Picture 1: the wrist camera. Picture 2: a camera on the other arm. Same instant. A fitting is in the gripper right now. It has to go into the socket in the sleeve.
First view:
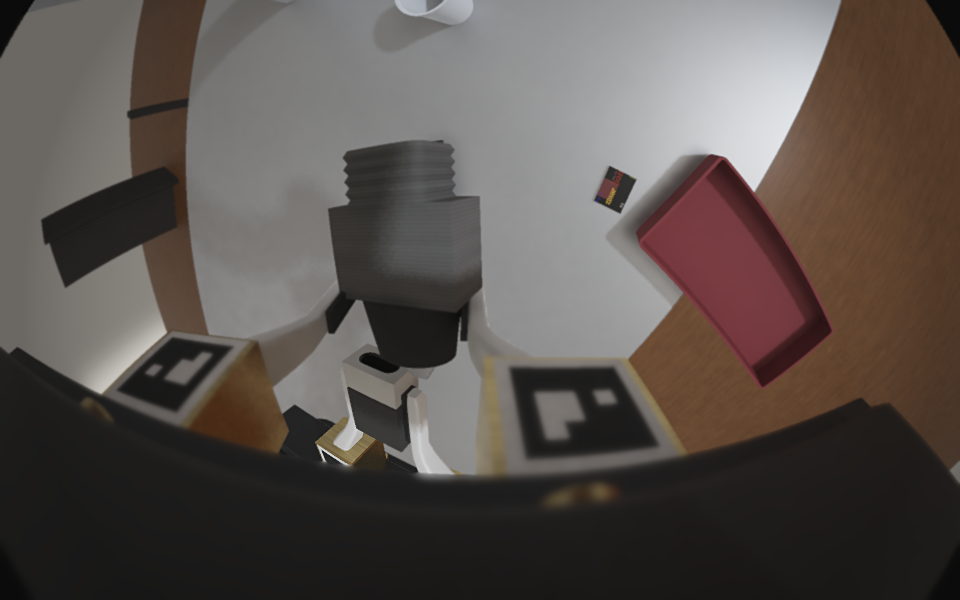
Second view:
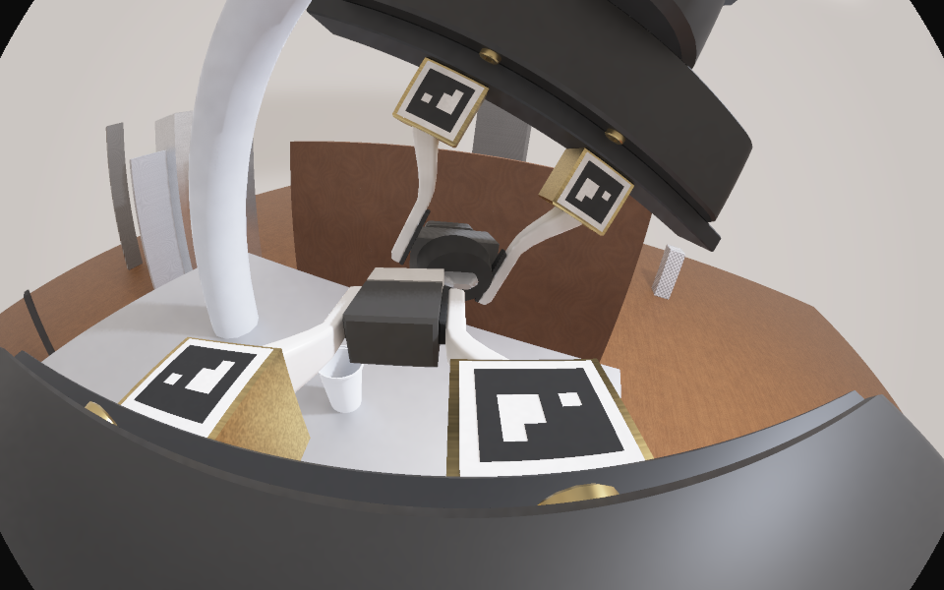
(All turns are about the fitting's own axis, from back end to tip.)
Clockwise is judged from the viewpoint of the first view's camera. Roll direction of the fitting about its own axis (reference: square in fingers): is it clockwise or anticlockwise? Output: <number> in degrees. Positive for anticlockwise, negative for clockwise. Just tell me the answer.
-22
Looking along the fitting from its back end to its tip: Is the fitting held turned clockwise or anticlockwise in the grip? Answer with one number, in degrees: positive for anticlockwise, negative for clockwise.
-22
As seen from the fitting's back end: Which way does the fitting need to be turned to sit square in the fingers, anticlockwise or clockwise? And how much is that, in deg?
Anticlockwise, 22°
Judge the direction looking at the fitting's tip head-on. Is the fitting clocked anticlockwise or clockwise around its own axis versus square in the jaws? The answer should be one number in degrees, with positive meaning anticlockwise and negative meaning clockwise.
+22
